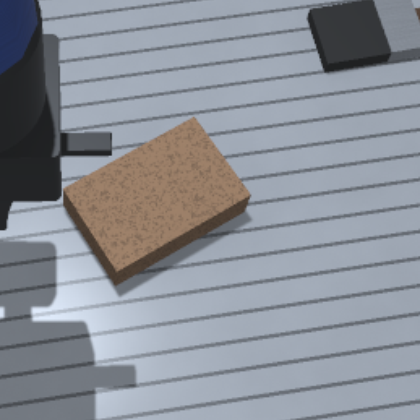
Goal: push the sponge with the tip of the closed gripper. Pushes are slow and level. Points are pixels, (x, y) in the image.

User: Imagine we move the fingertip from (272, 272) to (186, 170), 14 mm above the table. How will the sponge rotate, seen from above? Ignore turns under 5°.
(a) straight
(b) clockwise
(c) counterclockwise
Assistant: c
